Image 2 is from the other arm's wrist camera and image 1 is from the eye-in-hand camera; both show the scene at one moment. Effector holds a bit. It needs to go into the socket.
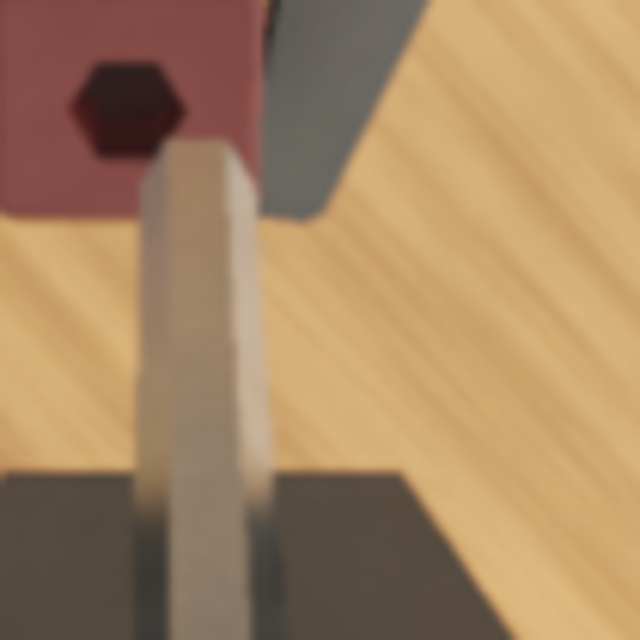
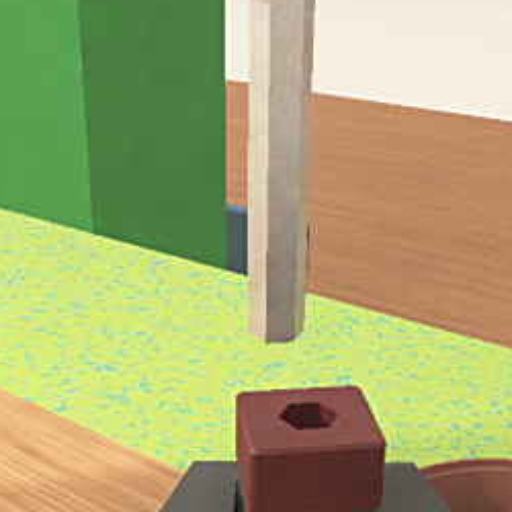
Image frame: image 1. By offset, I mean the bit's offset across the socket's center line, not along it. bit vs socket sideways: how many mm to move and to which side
3.7 mm, left

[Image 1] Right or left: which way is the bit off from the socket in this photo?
It's off to the right.

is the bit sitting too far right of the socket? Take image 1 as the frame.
yes
